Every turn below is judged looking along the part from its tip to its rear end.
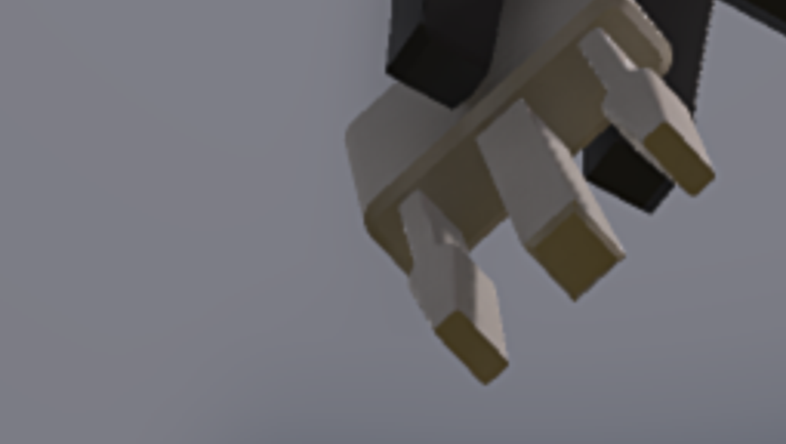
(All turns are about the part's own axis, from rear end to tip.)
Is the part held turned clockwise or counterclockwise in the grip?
Clockwise
